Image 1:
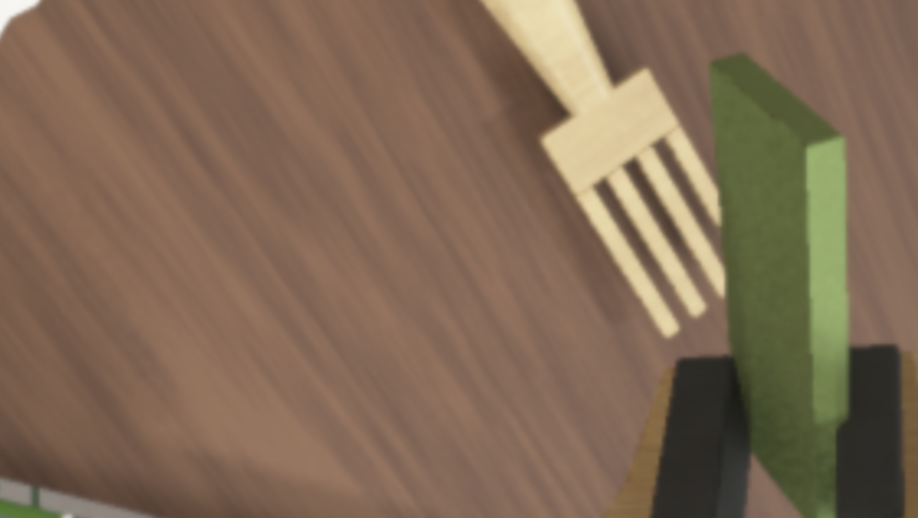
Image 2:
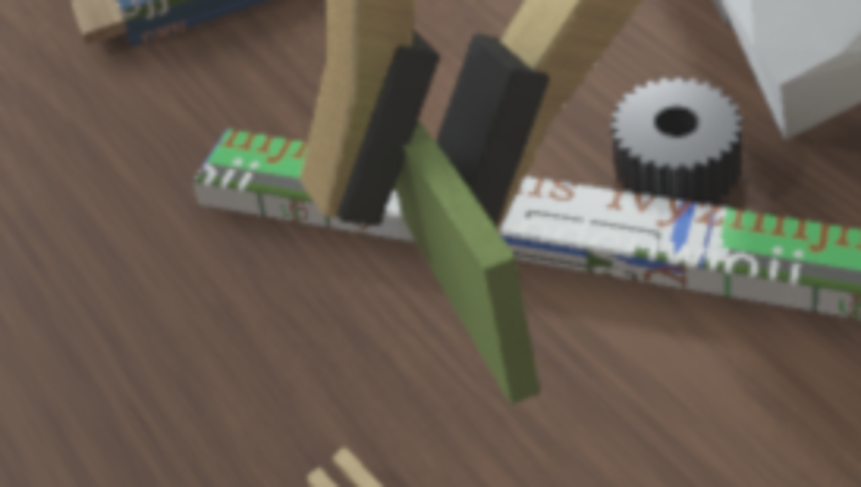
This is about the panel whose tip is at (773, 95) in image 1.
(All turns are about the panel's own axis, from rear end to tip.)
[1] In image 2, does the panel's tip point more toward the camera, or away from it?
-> Toward
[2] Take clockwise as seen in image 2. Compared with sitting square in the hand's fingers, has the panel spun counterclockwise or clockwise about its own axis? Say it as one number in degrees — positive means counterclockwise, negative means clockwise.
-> 31
